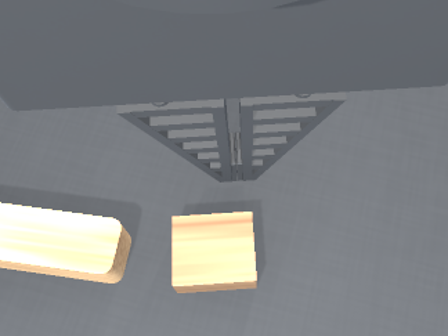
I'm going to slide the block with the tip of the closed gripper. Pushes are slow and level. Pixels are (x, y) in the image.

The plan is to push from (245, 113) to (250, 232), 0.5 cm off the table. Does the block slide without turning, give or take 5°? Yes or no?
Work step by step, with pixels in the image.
In the image, it goes mostly down.
The center of mass is at (214, 252).
The push's line passes right of the center of mass.
Pushing down, right of the center of mass, turns it clockwise.
Answer: No
